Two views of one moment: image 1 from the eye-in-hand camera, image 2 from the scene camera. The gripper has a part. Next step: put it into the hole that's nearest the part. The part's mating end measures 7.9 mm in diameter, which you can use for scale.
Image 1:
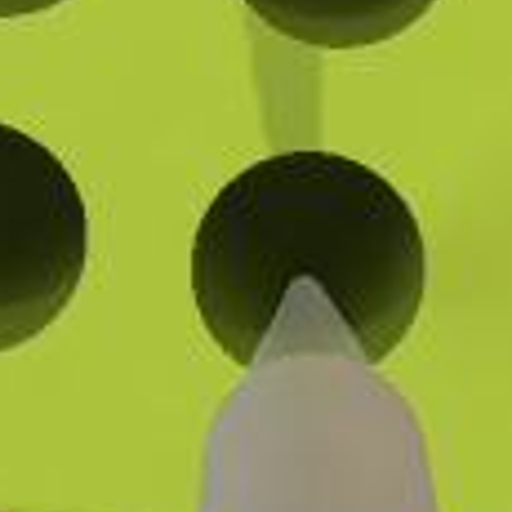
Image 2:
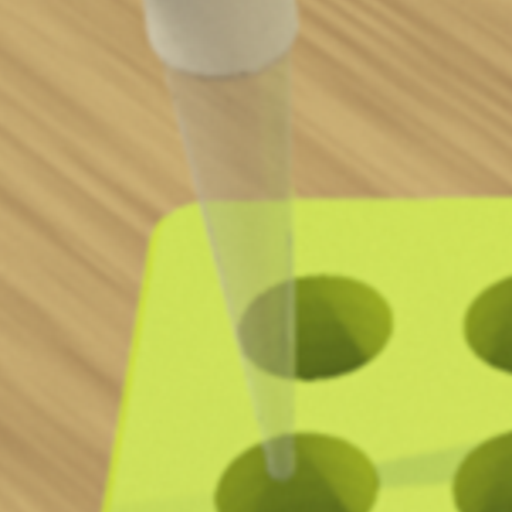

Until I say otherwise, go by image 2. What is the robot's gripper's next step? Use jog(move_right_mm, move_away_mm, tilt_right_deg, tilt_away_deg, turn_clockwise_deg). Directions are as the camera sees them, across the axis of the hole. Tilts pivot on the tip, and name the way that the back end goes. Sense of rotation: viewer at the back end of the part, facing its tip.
jog(0.8, -0.3, -1, 0, 0)
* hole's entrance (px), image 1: (308, 268)
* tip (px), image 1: (304, 292)
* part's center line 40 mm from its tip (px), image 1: (314, 469)
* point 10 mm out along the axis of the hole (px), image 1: (310, 307)
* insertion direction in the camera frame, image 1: [-0.02, 0.00, 1.00]
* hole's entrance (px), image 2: (297, 490)
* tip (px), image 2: (282, 471)
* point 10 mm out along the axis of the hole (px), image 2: (282, 390)
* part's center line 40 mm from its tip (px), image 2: (222, 21)
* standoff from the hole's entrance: 1.9 mm
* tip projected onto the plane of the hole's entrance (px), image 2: (285, 490)
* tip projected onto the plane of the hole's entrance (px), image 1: (304, 285)

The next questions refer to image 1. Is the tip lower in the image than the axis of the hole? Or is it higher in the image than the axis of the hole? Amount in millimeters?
lower, 0.8 mm

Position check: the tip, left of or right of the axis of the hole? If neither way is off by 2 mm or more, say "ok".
ok
